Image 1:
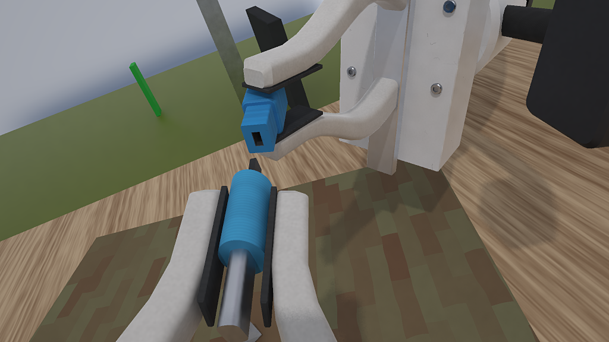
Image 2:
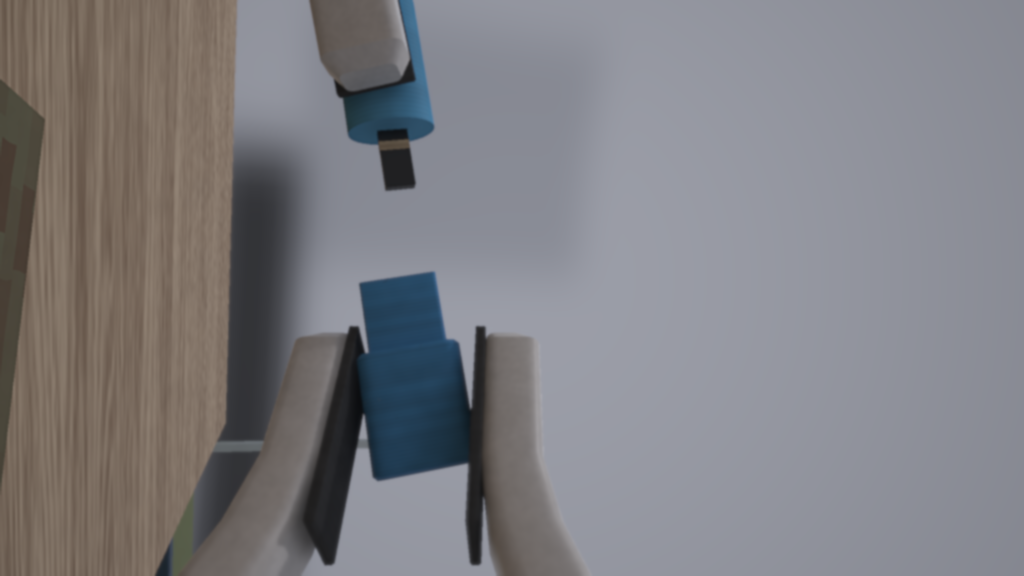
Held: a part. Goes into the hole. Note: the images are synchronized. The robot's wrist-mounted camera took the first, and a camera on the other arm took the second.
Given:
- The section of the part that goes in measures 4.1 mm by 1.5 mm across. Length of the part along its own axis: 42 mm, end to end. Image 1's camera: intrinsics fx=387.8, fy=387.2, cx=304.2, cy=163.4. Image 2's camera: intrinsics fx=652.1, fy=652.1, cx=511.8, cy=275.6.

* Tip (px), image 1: x=255, y=163
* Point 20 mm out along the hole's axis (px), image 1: x=244, y=192
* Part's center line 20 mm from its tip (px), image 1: x=247, y=228
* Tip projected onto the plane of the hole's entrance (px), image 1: x=263, y=132
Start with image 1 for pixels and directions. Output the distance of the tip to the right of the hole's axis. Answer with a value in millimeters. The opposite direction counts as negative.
1.1
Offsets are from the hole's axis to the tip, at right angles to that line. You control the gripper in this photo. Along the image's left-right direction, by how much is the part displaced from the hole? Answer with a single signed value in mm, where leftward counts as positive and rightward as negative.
-1.1 mm
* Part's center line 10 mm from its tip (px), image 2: x=389, y=119
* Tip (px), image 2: x=400, y=188
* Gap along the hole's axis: 12.6 mm
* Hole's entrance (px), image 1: x=257, y=139
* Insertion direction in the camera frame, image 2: [0.19, 0.96, -0.23]
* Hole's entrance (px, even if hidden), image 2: x=398, y=283
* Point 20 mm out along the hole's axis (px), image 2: x=377, y=147
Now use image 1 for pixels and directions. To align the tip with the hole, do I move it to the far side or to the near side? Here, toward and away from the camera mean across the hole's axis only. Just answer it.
Far side
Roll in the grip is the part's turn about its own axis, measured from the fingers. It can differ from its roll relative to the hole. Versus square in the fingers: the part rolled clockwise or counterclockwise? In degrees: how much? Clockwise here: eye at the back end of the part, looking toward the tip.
15° counterclockwise
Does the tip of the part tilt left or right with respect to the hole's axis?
Left
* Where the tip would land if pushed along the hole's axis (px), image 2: x=414, y=276
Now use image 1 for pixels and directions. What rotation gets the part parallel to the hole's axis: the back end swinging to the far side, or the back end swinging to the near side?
Far side
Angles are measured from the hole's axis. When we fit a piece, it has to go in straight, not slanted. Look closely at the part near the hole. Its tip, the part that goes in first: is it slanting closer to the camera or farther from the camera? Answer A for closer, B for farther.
B
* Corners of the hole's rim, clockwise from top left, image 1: x=251, y=132, x=259, y=132, x=263, y=145, x=256, y=145
